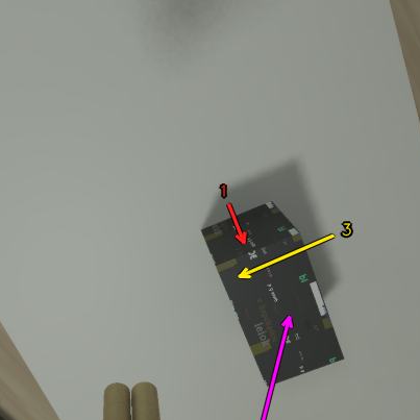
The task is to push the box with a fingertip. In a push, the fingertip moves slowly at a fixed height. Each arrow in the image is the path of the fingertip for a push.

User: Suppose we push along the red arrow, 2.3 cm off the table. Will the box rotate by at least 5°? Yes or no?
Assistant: No
